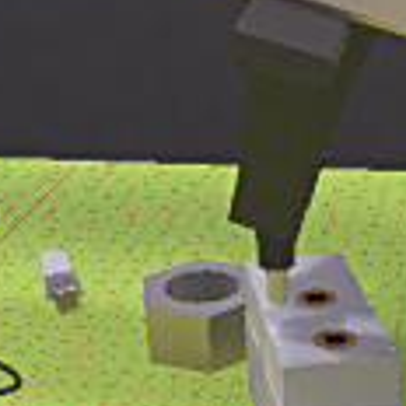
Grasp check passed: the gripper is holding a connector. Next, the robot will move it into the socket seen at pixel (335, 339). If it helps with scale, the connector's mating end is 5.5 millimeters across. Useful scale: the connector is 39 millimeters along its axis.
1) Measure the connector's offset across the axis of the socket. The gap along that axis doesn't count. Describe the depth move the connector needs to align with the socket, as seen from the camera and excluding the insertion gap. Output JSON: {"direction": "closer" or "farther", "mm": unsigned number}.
{"direction": "closer", "mm": 6.9}
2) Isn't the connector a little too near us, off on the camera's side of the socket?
No
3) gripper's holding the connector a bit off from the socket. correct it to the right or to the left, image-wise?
to the right
